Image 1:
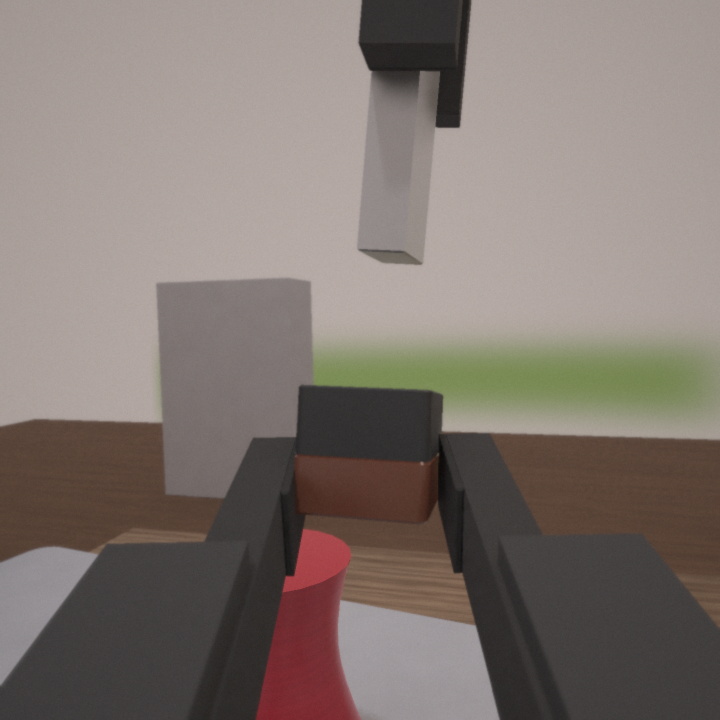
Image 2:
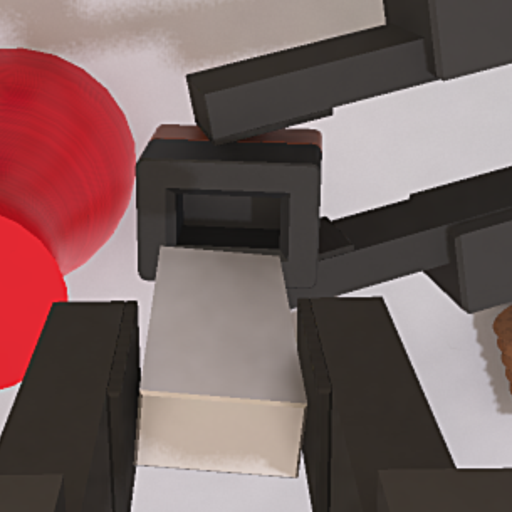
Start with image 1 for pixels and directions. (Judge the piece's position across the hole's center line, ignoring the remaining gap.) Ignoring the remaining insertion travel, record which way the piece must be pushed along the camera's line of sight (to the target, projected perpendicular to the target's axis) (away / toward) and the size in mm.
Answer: Away, 1.4 mm
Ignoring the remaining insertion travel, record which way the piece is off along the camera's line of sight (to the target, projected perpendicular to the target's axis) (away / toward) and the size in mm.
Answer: Toward, 1.4 mm
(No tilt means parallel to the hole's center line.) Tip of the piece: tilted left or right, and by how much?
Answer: Left by 2°
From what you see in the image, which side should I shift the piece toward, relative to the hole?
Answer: The left
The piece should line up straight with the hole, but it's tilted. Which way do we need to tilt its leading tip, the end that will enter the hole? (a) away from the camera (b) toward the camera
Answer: b
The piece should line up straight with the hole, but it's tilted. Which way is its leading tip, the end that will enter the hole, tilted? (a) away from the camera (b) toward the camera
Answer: a
